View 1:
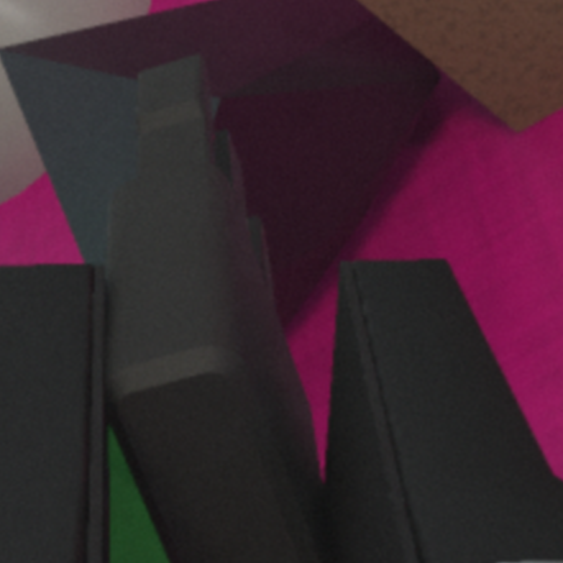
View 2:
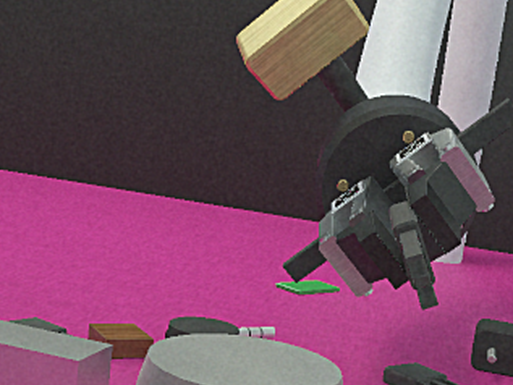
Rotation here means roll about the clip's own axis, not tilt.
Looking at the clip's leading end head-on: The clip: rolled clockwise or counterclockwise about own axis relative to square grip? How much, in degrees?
Clockwise, 18°
